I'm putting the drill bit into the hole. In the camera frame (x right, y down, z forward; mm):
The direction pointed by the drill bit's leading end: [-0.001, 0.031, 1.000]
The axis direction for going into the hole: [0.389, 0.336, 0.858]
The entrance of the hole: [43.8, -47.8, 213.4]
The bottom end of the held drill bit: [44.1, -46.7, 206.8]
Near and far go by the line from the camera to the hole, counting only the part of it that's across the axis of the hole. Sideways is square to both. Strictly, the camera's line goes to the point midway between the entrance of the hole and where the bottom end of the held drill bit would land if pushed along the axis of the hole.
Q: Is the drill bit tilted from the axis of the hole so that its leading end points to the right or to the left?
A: Left
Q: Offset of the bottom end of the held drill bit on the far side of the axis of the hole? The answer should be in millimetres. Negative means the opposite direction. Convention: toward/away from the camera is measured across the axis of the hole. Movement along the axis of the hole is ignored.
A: -3.9
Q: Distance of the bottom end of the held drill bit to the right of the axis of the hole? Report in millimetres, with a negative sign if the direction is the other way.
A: 1.6
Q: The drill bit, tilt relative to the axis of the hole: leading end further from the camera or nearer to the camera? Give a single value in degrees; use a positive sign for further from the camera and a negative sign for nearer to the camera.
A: 25
